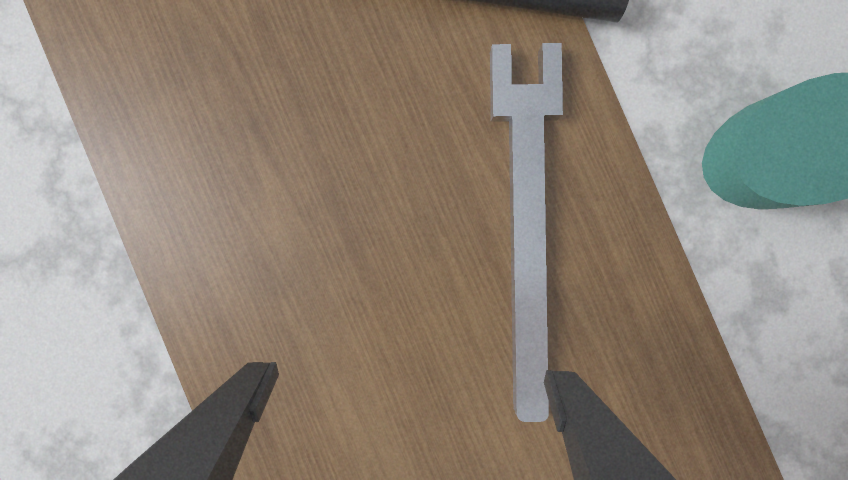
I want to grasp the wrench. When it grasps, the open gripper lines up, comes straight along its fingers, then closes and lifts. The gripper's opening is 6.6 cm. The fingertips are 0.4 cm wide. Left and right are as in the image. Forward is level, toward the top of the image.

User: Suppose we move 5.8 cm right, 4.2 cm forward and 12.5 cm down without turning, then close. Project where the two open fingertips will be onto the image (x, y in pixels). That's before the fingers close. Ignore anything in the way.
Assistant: (469, 222) and (591, 225)

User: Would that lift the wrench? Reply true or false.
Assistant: true

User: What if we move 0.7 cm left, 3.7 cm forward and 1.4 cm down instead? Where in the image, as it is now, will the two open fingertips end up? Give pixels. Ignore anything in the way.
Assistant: (272, 221) and (506, 226)

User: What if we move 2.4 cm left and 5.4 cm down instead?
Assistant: (267, 325) and (441, 329)

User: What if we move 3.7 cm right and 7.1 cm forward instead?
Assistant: (426, 83) and (695, 87)

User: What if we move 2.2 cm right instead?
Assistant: (364, 368) and (633, 376)

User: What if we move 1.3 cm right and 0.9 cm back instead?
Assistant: (329, 406) and (597, 414)

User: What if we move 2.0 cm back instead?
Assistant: (277, 448) and (544, 457)

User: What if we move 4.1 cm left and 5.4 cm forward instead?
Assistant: (117, 153) and (378, 158)
